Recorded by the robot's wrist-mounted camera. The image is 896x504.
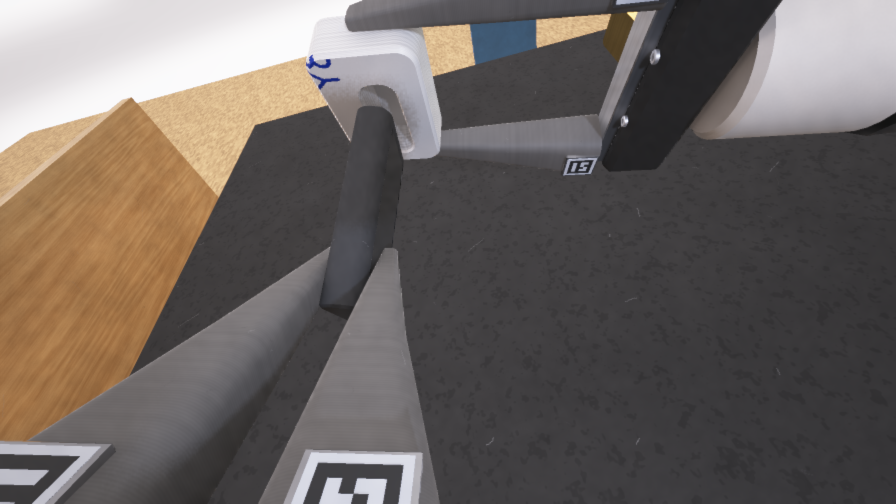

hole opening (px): [389, 123]
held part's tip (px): [383, 138]
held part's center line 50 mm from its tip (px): [365, 245]
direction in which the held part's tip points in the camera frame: [0.08, -0.95, 0.31]
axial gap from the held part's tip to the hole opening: 12 mm
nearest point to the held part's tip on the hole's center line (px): [386, 145]
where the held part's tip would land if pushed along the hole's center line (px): [385, 115]
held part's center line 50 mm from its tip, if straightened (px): [370, 244]
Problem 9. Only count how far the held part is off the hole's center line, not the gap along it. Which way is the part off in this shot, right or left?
It's off to the left.
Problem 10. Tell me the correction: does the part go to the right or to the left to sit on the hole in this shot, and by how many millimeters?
To the right, 2 millimeters
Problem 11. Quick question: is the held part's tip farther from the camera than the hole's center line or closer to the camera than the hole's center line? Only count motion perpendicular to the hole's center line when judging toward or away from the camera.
closer
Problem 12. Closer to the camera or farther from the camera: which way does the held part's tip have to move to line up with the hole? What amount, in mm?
farther, 5 mm
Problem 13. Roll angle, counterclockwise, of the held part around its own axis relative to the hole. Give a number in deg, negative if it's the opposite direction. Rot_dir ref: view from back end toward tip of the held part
-7
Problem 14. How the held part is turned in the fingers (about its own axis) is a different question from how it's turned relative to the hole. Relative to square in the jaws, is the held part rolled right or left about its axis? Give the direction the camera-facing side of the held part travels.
left
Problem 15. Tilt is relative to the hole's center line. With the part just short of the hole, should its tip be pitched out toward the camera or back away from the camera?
Back away from the camera
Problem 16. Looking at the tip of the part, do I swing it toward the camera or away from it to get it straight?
Away
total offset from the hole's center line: 5 mm
